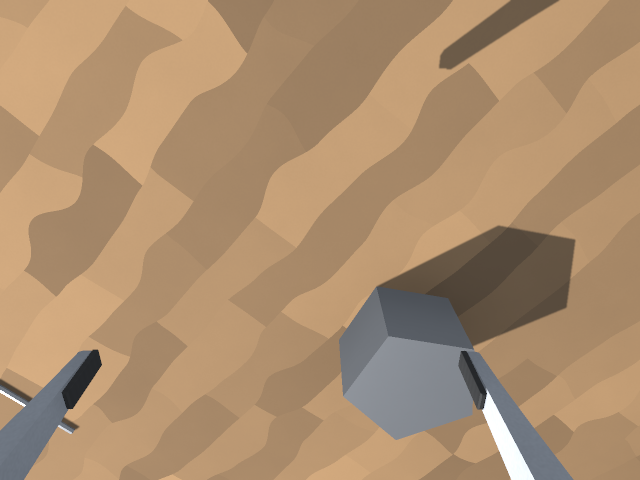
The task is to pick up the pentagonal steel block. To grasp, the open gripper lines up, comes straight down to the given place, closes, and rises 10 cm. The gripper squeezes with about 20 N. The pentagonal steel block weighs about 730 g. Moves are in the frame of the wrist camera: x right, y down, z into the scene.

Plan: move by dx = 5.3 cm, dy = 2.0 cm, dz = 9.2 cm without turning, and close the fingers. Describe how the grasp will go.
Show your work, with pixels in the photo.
Open fingertips: (300, 347) and (506, 347)
Their height above the table: 1.1 cm
Way in: clear.
The fingers overlap it by 2.9 cm from their tips.
Width at the pads: 5.5 cm
Once gripped, the pads press on it about 20° from head-on.
Weight: about 730 g
Center of mass: (406, 359), 0.3 cm horizontally from the middle of where it's gripped
The pads can hold that.
Answer: It's held firmly, and lifts cleanly.

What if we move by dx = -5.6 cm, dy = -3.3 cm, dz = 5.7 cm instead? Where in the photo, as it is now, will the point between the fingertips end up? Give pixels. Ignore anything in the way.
(159, 241)

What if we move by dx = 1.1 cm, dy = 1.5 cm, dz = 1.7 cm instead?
(319, 388)
